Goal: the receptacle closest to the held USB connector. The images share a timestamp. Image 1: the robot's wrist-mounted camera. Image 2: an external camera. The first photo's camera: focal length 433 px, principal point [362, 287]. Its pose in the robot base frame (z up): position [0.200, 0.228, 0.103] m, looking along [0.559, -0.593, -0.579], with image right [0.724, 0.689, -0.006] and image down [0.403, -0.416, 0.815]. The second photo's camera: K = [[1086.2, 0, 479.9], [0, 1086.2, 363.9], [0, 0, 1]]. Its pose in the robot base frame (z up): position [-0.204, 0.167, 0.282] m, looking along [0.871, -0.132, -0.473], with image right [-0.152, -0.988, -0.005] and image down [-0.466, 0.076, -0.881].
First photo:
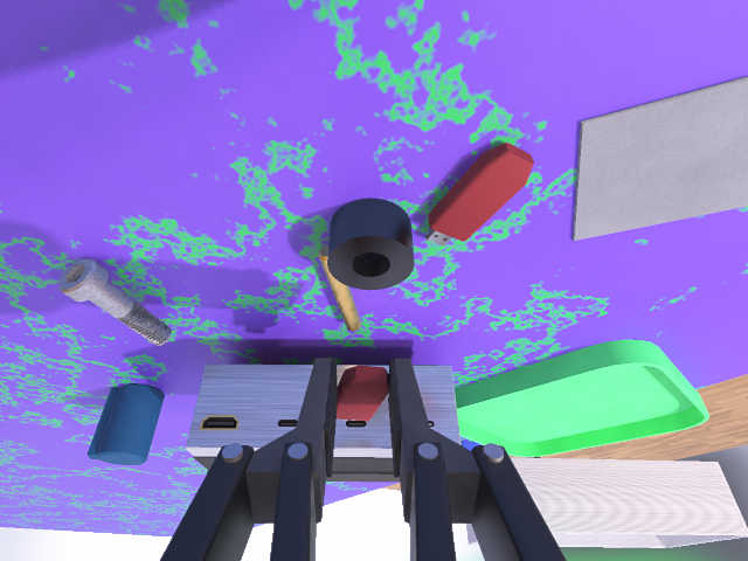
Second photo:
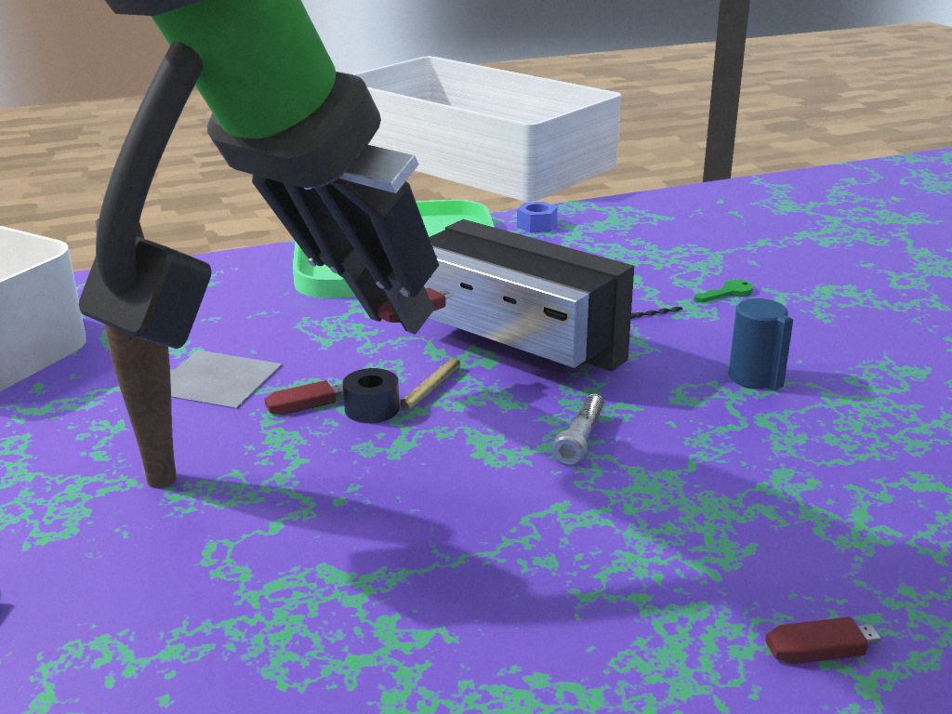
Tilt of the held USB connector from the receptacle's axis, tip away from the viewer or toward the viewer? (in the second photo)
toward
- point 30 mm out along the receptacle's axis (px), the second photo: [430, 305]
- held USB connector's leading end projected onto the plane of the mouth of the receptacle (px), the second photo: [471, 281]
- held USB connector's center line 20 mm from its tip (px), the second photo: [416, 304]
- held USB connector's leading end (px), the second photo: [447, 293]
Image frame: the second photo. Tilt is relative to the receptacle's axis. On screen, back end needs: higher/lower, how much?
Lower, 7°
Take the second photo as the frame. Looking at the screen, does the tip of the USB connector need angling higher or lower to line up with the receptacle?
Higher
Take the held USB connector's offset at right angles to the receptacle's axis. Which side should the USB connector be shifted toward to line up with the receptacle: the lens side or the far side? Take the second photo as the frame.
the far side
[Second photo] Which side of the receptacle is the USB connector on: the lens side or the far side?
the lens side
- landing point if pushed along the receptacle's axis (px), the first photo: [348, 433]
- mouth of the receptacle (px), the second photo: [466, 286]
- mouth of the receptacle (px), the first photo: [356, 423]
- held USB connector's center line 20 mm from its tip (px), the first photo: [357, 398]
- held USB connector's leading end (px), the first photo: [347, 417]
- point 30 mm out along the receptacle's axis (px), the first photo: [355, 396]
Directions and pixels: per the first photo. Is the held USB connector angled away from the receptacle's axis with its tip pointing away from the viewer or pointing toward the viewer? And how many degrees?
1 deg away
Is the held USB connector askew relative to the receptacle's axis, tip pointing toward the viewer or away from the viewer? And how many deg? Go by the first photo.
1 deg away
